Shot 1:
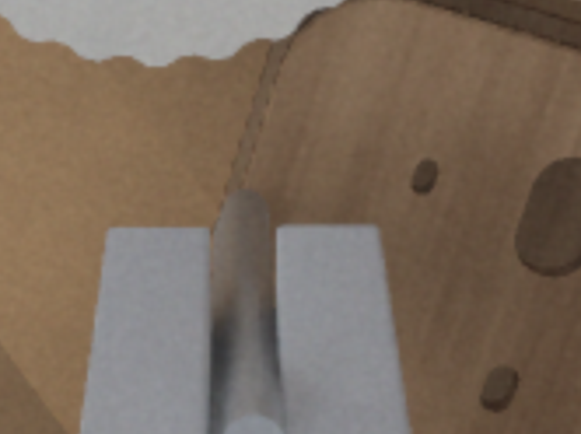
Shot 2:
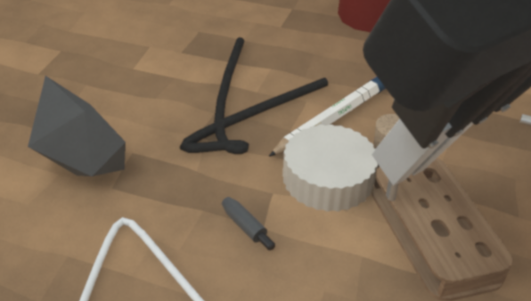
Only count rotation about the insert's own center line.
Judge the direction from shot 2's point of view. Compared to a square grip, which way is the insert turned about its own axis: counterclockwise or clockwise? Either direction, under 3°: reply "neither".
clockwise
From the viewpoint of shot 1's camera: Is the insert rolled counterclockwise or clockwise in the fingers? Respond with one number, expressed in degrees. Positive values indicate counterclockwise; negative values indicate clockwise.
-20
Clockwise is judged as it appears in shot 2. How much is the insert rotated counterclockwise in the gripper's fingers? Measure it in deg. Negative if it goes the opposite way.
-20
